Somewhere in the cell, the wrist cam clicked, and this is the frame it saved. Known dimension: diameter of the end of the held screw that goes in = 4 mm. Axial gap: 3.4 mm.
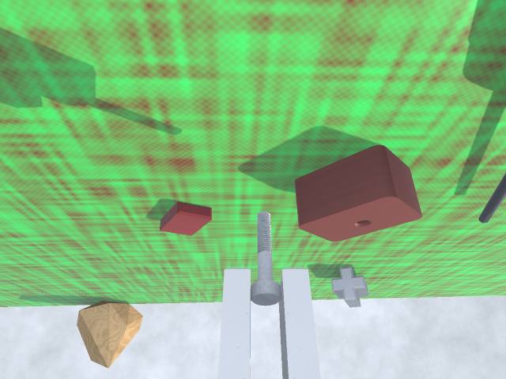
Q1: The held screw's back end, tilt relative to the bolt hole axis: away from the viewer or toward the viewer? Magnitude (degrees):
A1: toward, 15 degrees
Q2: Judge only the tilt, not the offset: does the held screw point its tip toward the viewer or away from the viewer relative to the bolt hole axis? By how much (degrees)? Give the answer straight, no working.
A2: away, 15 degrees
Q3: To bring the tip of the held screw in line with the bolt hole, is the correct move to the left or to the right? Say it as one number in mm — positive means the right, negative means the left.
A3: 30.4
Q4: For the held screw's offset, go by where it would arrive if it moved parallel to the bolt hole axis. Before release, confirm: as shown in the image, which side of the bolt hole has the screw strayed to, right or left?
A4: Left
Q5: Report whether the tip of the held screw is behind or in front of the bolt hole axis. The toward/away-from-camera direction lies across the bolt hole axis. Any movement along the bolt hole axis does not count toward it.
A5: in front
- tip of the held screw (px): (263, 215)
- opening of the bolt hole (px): (362, 223)
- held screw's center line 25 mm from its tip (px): (265, 294)
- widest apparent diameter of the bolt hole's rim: 13 px
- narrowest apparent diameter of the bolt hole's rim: 4 px
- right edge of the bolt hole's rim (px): (369, 222)
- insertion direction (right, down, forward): [-0.03, -0.89, 0.45]
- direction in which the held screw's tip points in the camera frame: [0.00, -0.74, 0.67]
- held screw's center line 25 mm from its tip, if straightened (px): (267, 303)
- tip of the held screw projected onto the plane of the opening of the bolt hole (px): (263, 204)
